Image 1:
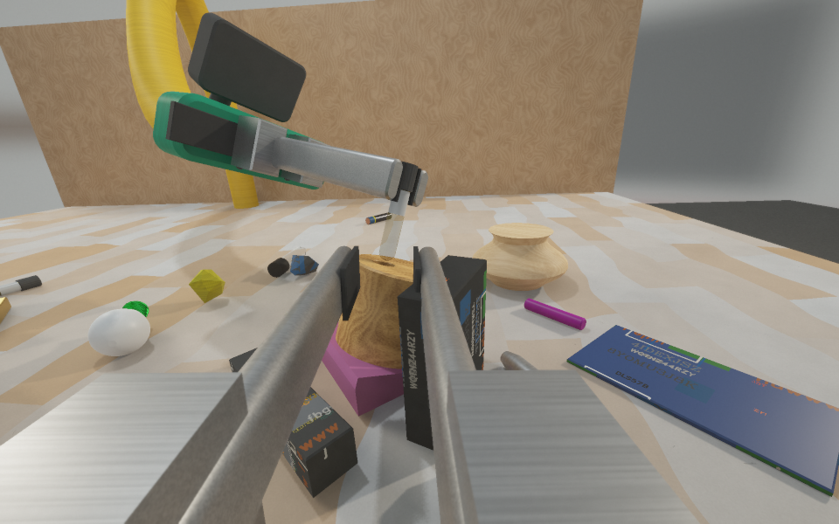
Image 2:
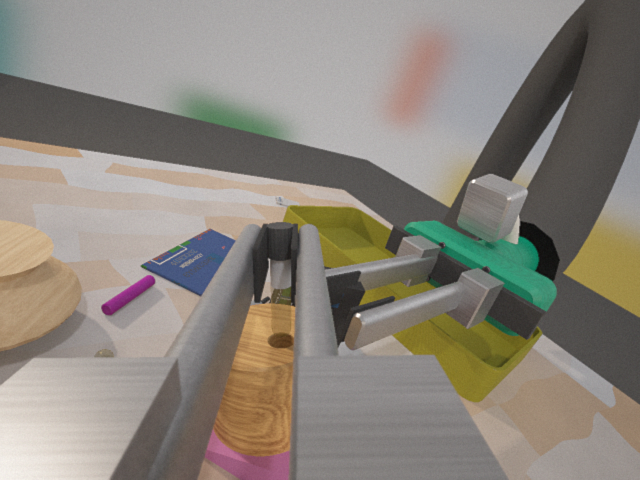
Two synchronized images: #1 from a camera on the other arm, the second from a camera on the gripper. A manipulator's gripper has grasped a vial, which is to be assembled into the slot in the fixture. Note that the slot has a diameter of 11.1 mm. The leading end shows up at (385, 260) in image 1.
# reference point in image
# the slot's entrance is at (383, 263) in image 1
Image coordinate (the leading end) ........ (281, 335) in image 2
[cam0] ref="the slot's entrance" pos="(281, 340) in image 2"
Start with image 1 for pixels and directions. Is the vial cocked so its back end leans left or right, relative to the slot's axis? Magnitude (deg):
0°

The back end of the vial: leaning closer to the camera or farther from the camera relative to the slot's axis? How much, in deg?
0°
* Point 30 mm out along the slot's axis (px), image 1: (397, 204)
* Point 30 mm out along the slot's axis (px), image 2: (280, 273)
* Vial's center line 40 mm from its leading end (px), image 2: (280, 245)
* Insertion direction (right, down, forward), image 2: [-0.02, 0.95, 0.31]
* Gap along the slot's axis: 2 mm
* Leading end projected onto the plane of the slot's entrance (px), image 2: (281, 339)
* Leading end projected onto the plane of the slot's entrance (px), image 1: (384, 263)
